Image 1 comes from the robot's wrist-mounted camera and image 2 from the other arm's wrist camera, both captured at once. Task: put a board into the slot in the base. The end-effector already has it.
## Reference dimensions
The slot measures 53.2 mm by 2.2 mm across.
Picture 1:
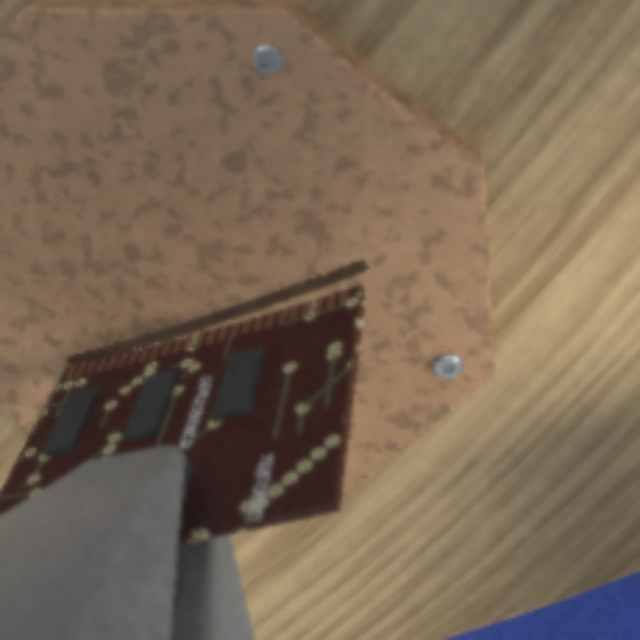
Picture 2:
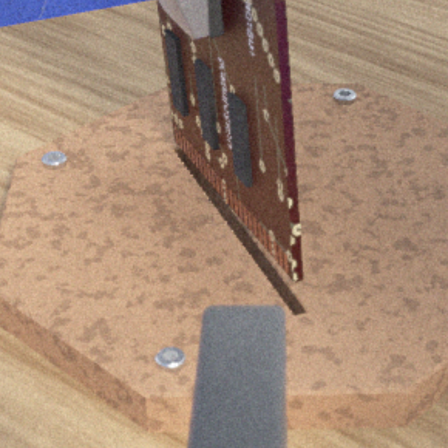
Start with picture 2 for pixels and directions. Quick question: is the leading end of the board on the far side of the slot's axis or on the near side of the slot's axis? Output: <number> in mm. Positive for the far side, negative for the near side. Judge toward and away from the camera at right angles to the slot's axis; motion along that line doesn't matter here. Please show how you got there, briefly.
Picture 2: leading end at (233, 204), slot at (234, 223)
Picture 1: leading end at (207, 335), slot at (210, 321)
Let g be the gap along the axis, d the offset away from picture 2's camera, and s the offset to the right in picture 2
s ≈ -0.2 mm
In picture 2 it looks 3.1 mm out along the axis: 0.82 g + 0.57 d = 3.1
In picture 1 it looks 0.2 mm across the axis (right is positive): -0.94 d - 0.34 s = 0.2
Solving: g = 3.9 mm, d = -0.1 mm
Final answer: -0.1
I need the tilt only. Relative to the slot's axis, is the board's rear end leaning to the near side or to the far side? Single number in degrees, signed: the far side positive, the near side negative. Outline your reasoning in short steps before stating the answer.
If it were straight, the board would be seen about 56° from end-on
It's seen about 59° from end-on
Its rear end leans 59 - 56 = 3° to the far side, so its leading end points to the near side
Final answer: 3
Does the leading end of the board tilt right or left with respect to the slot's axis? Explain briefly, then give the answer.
Leading end at (233, 204)
20 mm back along its center line: (222, 96)
If it were straight, that would be at (230, 99)
The difference has a component of 8.4 px left
At about 6.32 px/mm, that's 8.4 / 6.32 = 1.3 mm
Its rear end leans asin(1.3 / 20) = 4° that way, so its leading end points right
Final answer: right
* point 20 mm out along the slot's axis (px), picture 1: (189, 394)
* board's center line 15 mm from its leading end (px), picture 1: (186, 395)
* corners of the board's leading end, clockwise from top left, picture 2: (175, 143), (183, 141), (301, 278), (292, 281)
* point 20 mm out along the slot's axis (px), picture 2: (232, 120)
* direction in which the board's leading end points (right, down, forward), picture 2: [0.05, 0.82, 0.57]
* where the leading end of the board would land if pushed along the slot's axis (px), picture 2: (233, 223)
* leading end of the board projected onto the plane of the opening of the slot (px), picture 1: (210, 322)
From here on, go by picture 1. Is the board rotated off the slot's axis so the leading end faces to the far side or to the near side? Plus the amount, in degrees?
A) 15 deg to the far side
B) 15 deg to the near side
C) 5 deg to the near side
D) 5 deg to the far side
C
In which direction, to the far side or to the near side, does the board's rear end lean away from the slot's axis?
far side
